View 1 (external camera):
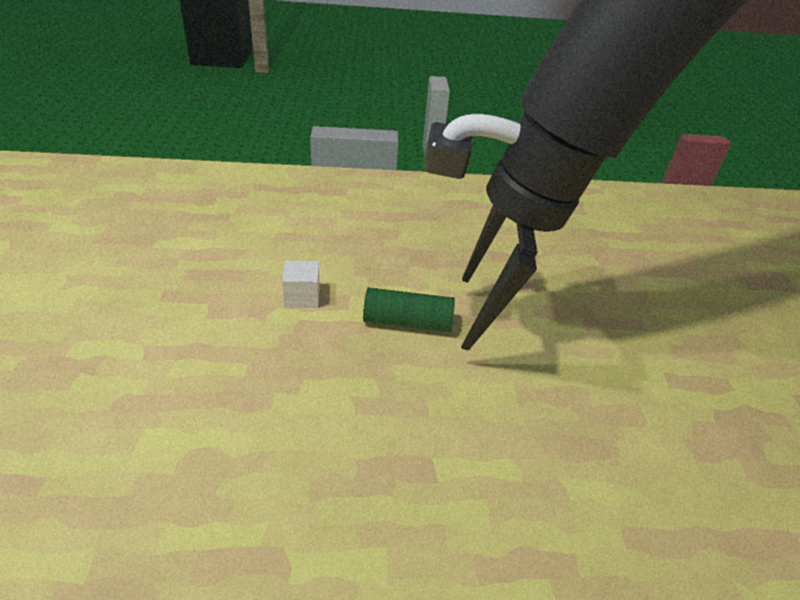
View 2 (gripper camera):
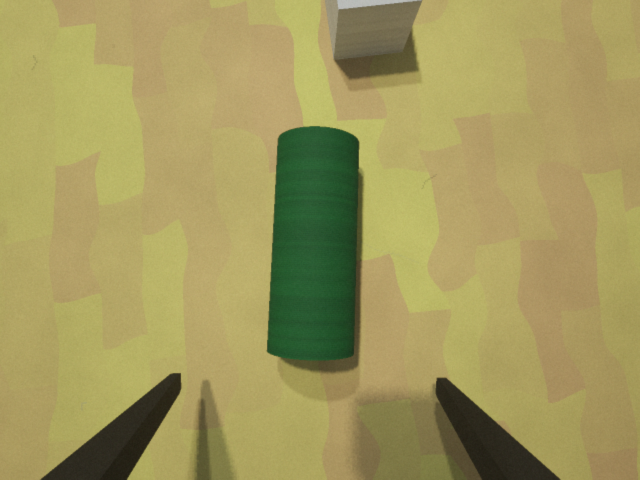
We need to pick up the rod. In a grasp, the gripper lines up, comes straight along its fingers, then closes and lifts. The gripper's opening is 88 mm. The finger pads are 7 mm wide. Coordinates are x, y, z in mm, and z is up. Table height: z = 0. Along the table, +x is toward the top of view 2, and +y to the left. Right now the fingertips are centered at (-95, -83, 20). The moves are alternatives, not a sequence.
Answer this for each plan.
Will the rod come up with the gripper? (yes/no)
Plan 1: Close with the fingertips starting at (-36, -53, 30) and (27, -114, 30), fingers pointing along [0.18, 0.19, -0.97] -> no
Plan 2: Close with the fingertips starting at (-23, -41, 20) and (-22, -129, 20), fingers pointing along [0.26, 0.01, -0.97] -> yes
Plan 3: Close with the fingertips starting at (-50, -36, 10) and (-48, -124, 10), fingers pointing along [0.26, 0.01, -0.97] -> yes
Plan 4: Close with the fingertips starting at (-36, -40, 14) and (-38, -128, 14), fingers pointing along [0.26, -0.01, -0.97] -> yes
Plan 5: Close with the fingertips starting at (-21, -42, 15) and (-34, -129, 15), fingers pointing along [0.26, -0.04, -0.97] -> yes
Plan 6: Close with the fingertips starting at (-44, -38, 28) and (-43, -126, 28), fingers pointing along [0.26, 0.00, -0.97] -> no
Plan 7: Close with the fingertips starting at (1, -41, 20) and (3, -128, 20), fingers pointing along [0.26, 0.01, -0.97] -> no
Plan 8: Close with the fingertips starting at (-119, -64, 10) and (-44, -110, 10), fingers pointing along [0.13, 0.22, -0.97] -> no
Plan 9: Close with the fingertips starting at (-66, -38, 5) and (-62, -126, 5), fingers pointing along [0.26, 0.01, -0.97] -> yes
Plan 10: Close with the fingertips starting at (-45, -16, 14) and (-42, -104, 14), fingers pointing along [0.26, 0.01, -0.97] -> yes
